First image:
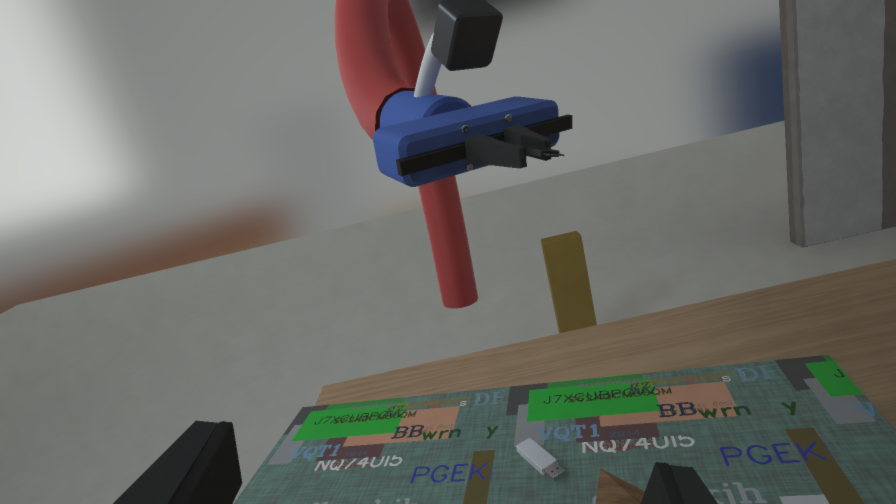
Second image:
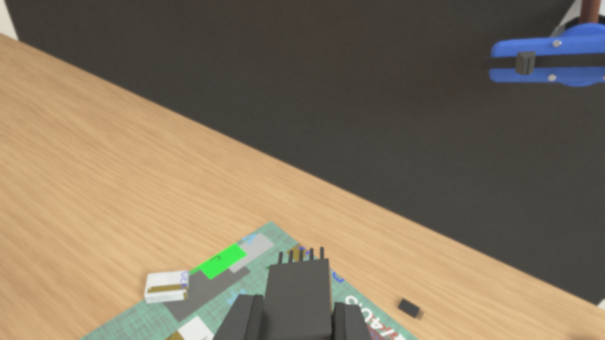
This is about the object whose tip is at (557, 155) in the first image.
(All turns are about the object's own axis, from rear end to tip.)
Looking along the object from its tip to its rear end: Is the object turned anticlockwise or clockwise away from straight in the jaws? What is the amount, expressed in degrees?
clockwise, 14 degrees
